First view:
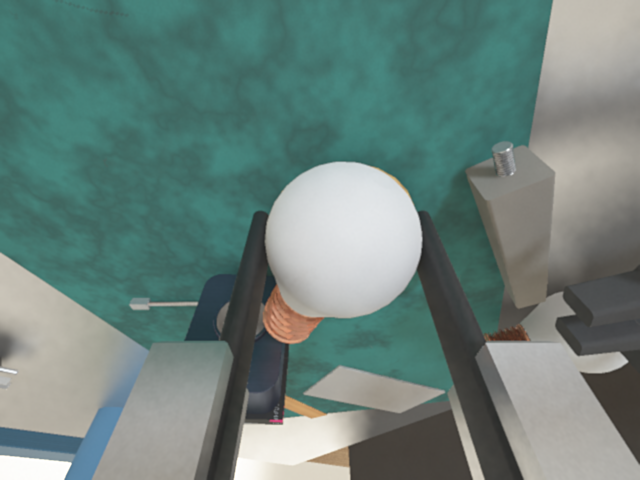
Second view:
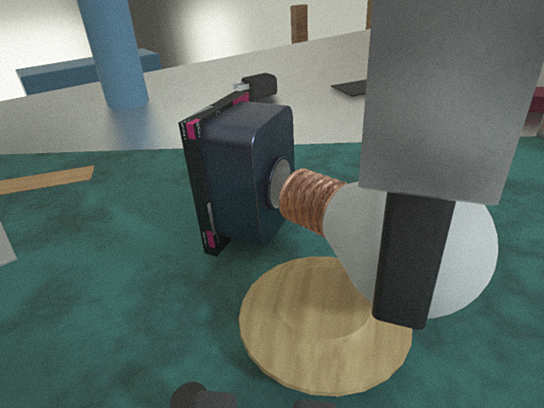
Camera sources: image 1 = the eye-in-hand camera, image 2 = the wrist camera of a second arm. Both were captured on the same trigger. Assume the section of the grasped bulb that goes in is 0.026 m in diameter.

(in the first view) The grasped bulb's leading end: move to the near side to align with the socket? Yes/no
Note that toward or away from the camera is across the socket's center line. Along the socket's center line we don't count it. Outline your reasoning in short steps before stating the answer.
The first view: leading end at [287, 319], socket at [242, 317]
The second view: leading end at [296, 193], socket at [280, 183]
Let g be the gap along the axis, d the offset away from the first view's camera, and s the offset to the right in the first view
s ≈ 22.6 mm
In the first view it looks -5.9 mm out along the axis: 0.55 g + 0.83 d - 0.1 s = -5.9
In the second view it looks 7.8 mm out along the axis: 0.93 g + 0.26 d - 0.27 s = 7.8
Solving: g = 19.9 mm, d = -17.5 mm
Final answer: No
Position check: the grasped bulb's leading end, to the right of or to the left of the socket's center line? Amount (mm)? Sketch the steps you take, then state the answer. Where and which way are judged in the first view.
Leading end at [287, 319], socket at [242, 317]
Gap along the axis ≈ 20.0 mm
Pushed straight in, it lands at [287, 339]
Its miss has a component of 42.7 px right
Scale that way ≈ 1.89 px/mm
Offset = 42.7 / 1.89 = 22.6 mm
Final answer: 22.6 mm right
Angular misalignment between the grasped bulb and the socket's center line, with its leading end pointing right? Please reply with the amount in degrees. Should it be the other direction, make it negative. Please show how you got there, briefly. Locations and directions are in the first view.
Leading end at [287, 319]
50 mm back along its center line: [332, 254]
If it were straight, that would be at [287, 244]
The difference has a component of 42.7 px right
At about 2.65 px/mm, that's 42.7 / 2.65 = 16.1 mm
Its tail end leans asin(16.1 / 50) = 19° that way, so its leading end points left
Final answer: -19
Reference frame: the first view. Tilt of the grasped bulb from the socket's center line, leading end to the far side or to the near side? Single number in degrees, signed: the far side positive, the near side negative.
5
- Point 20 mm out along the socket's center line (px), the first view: [238, 295]
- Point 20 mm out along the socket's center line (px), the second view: [314, 189]
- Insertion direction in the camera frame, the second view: [-0.90, -0.18, 0.39]
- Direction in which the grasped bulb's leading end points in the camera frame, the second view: [-0.71, -0.33, 0.62]
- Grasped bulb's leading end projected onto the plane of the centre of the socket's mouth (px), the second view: [258, 186]
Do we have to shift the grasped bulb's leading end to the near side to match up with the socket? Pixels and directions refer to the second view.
No
